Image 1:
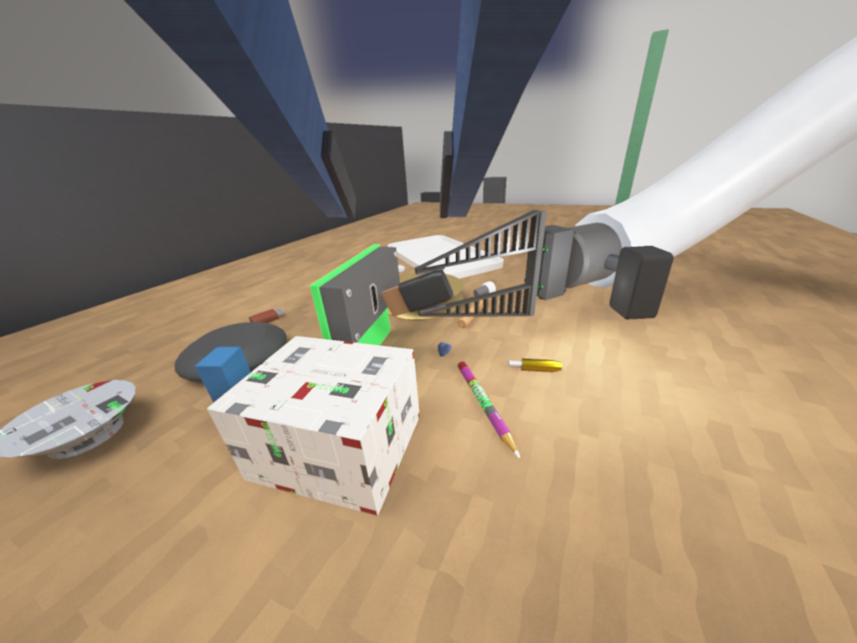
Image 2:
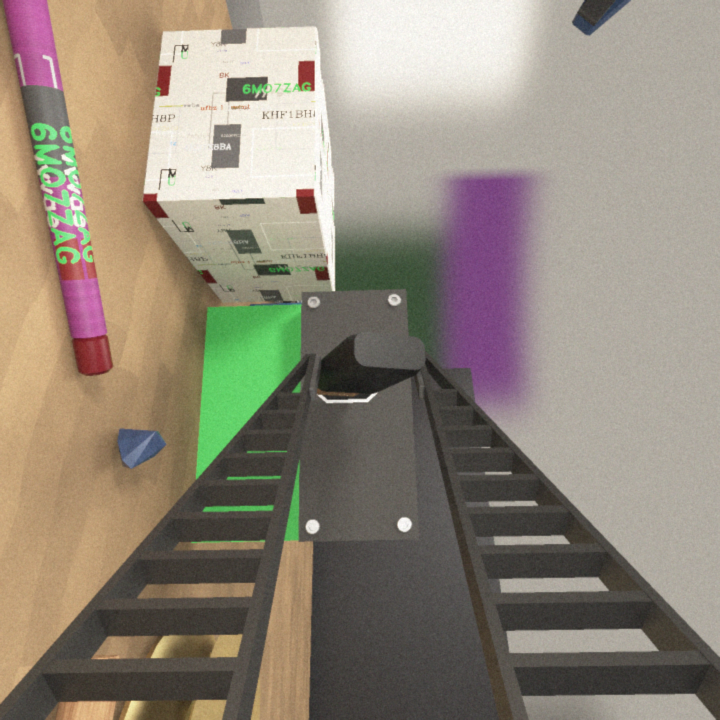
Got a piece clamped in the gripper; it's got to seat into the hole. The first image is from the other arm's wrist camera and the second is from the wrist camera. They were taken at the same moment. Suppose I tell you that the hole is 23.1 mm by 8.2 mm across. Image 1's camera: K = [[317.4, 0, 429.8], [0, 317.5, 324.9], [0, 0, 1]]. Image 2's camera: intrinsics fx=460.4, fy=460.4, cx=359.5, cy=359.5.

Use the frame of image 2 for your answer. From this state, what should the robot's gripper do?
Swing the piece's tail end 21° to the left, pivoting on its tip. Shift the piece 4.3 mm to the right and 0.8 mm toward the top of the picture. Then slide it straight in.
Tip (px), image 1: [388, 303]
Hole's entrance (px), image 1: [374, 298]
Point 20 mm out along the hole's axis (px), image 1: [397, 299]
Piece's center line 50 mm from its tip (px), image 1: [443, 285]
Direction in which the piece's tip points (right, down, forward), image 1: [-0.88, 0.25, 0.40]
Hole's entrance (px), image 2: [347, 389]
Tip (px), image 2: [334, 386]
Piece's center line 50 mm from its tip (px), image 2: [385, 354]
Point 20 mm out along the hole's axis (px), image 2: [344, 379]
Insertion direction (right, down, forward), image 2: [0.02, 0.26, 0.97]
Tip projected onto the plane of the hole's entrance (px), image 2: [336, 391]
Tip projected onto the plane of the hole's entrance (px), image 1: [375, 302]
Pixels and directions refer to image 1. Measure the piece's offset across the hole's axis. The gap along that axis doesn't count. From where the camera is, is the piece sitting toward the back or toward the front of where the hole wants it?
back
